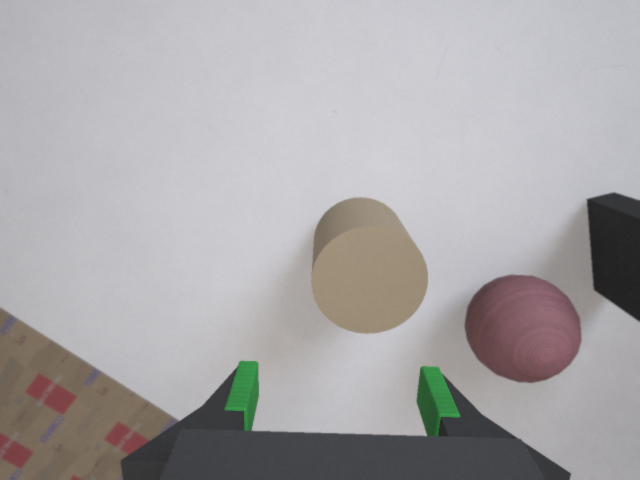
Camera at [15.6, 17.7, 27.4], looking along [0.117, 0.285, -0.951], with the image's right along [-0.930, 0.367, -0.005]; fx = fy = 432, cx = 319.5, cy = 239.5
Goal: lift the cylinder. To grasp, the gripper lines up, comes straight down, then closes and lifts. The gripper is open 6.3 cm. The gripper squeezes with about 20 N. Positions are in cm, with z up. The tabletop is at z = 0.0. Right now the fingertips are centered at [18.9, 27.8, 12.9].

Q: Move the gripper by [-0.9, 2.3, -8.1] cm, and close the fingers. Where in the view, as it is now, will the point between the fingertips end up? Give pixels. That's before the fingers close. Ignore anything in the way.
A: [361, 323]

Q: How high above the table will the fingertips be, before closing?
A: 4.8 cm

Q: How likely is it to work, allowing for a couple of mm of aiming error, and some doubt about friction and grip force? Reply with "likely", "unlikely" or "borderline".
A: unlikely

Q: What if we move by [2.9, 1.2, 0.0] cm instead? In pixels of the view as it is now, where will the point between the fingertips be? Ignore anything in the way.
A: [282, 427]

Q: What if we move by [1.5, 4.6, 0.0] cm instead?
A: [344, 476]

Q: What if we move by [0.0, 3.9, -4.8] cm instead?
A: [361, 384]
